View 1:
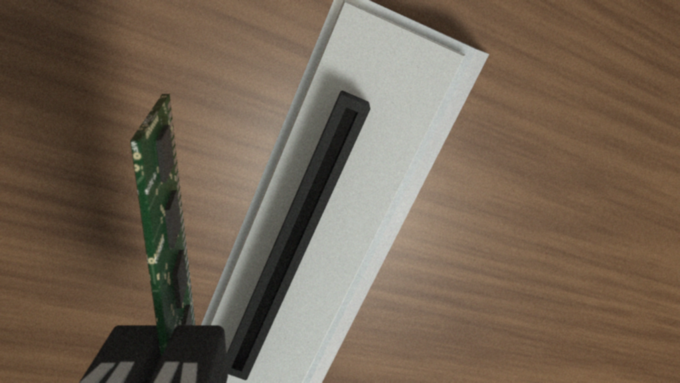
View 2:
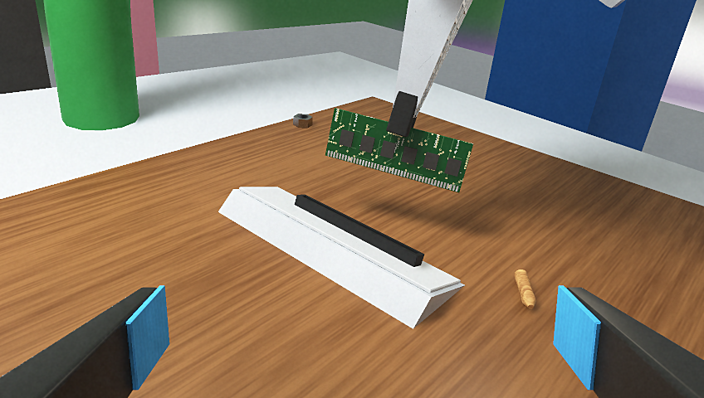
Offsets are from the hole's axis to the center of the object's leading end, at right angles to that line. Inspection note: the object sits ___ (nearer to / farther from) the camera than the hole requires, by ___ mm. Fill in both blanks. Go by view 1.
Nearer to, 1 mm
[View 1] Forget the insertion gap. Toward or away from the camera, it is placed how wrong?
Too much toward the camera
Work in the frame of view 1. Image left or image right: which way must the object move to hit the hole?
Image right
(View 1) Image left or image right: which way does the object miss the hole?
Image left
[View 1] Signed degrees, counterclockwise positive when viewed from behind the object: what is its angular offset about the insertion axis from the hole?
+23.4
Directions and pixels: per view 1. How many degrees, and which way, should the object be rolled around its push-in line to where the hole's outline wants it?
23.4° clockwise.
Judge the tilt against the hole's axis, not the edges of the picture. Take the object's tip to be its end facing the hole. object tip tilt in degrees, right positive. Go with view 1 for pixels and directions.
-6.9
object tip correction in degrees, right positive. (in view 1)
6.9
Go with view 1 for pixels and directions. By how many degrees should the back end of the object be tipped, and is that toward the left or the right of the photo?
6.9°, toward the left.
